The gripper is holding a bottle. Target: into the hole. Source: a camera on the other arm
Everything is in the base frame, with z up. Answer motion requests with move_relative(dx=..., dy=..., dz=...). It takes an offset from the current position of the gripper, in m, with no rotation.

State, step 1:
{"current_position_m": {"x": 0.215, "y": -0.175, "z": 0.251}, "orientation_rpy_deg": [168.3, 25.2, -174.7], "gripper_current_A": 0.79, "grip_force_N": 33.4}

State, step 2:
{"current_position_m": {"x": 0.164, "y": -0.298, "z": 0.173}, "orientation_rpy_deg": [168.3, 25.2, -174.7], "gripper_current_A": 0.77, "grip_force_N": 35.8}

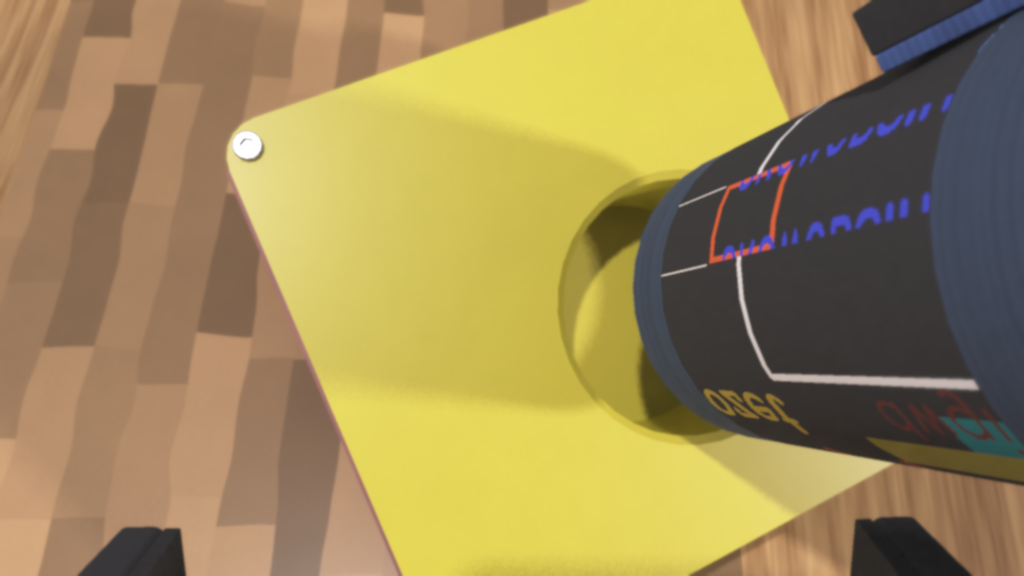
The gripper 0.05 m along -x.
move_relative(dx=-0.050, dy=0.000, dz=0.000)

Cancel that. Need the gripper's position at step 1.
{"x": 0.215, "y": -0.175, "z": 0.251}
